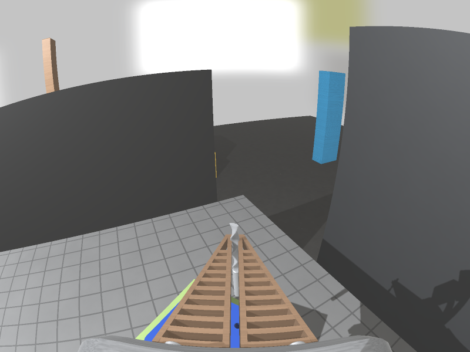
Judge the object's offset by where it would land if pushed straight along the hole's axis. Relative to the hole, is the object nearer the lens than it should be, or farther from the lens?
Farther
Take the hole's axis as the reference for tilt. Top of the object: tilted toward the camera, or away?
Toward
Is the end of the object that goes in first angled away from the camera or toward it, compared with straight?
away
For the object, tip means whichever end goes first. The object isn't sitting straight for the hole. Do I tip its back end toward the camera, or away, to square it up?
Away
